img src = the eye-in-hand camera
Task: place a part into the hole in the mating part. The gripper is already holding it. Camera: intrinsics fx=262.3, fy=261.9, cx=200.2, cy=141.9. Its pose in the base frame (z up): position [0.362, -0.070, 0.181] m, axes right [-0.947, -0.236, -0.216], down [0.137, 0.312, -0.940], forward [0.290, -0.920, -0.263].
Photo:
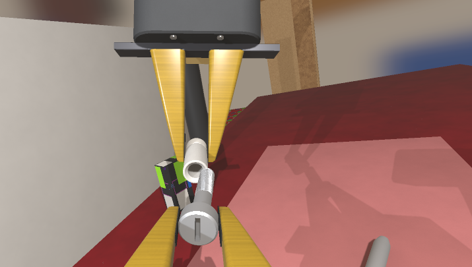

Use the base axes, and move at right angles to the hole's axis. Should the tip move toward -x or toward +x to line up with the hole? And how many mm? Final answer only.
+x, 7.5 mm

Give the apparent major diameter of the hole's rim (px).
16 px

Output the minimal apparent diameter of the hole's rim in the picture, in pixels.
14 px

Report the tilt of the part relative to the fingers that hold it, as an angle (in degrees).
6°

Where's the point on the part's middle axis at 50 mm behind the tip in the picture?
x=199, y=220

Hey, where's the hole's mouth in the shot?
x=195, y=172

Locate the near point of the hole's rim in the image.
x=195, y=164

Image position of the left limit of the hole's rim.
x=187, y=172

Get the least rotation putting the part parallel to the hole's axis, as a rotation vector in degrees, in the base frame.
[-1, 0, 6]

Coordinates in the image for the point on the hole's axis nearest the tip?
x=195, y=175

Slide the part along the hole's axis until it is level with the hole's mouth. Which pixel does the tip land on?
x=207, y=171

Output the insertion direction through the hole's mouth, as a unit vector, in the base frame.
[0.23, -0.97, 0.07]

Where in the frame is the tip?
x=207, y=174

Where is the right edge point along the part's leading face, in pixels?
x=214, y=174

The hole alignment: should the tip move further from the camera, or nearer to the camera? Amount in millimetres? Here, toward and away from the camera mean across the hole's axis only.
Further, 0.4 mm

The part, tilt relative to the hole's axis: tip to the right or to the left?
Right

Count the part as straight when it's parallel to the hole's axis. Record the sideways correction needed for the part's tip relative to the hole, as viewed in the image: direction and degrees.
Left, 6°

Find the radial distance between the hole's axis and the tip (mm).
7.8 mm
